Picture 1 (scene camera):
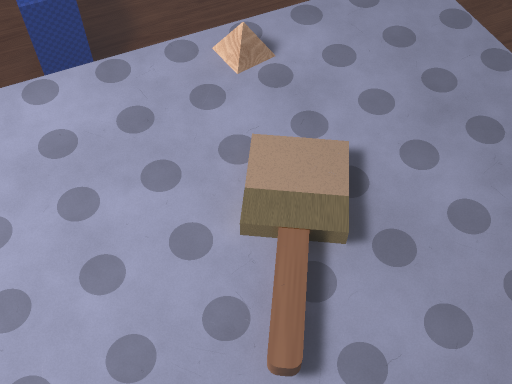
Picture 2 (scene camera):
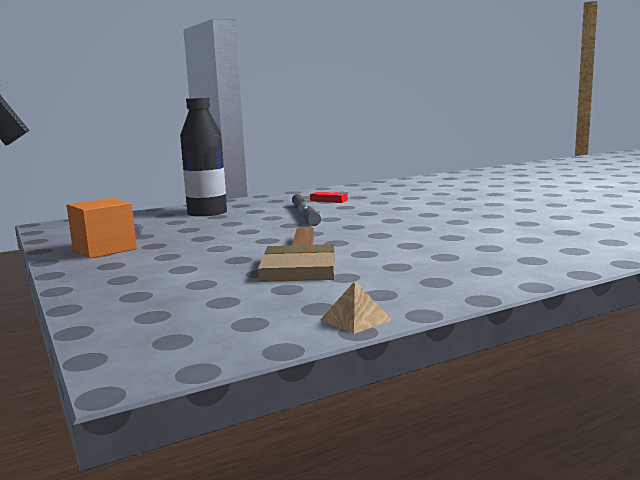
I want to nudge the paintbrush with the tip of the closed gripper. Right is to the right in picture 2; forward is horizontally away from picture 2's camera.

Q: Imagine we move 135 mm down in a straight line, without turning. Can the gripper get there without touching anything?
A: No.
